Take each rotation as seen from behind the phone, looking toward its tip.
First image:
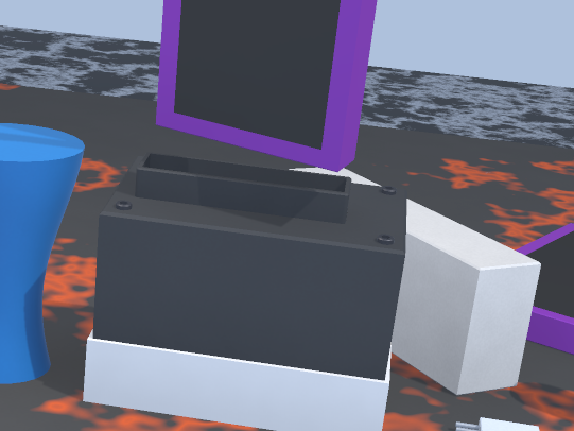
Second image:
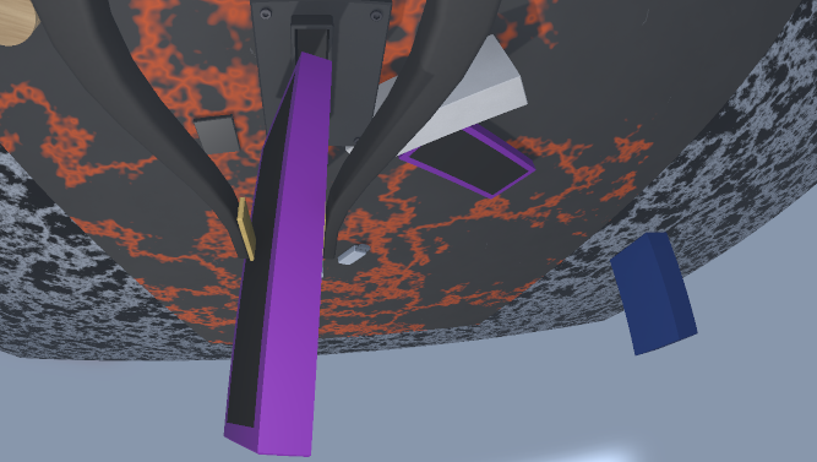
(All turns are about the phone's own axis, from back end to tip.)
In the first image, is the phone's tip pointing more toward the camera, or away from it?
Away
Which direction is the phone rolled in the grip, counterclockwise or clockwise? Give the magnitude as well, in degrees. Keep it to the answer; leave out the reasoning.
Clockwise, 20 degrees
